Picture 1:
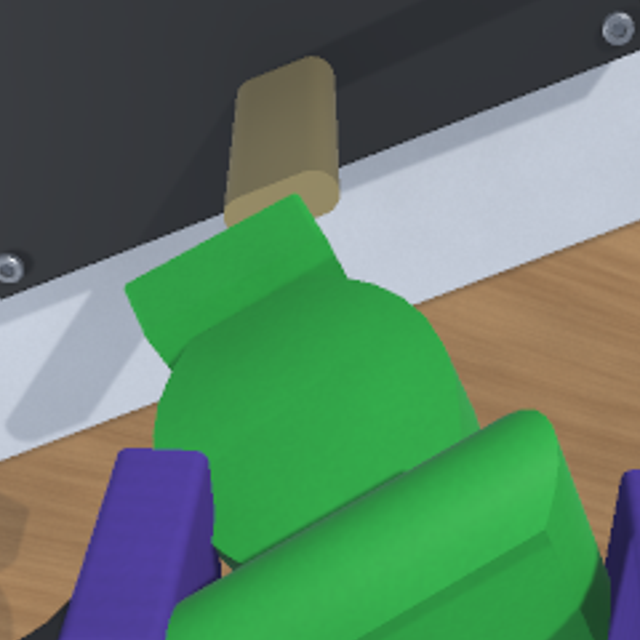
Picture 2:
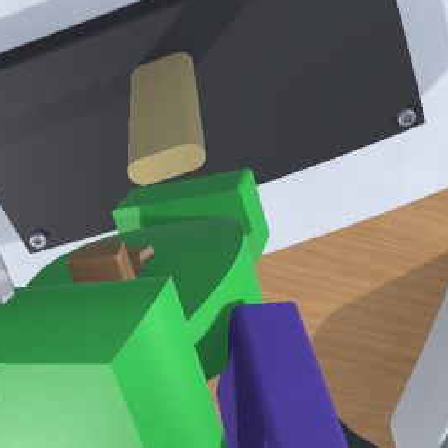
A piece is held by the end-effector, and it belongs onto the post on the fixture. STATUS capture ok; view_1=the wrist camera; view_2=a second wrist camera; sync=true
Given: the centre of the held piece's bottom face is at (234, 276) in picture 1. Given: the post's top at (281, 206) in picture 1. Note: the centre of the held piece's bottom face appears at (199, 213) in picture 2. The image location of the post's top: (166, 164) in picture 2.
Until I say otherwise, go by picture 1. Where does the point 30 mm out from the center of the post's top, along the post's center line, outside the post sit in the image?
(278, 319)
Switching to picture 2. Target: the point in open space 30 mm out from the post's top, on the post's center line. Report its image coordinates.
(169, 261)
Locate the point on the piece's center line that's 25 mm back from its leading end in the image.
(155, 283)
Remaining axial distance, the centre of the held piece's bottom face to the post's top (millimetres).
18 mm
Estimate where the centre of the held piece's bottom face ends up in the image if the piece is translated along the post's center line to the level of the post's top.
(194, 160)
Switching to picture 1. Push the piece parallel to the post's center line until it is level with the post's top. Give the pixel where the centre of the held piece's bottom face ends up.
(240, 213)
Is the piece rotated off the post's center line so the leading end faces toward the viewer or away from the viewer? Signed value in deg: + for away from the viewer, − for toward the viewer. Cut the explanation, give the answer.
-7
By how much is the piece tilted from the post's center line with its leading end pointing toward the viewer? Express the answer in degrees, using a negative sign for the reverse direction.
+7
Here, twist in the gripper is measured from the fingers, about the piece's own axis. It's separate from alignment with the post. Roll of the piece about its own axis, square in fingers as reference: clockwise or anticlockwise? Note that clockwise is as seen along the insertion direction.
anticlockwise
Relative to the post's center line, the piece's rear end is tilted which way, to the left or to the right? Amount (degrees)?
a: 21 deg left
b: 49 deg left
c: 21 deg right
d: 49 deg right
c
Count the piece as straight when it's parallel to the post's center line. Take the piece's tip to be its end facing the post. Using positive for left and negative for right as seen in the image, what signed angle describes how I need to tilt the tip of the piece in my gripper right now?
-21°
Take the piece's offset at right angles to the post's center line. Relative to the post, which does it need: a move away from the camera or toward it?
toward
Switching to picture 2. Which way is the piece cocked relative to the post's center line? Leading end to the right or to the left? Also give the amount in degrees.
19 deg right
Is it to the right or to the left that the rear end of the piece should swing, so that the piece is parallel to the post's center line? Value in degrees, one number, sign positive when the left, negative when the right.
-19
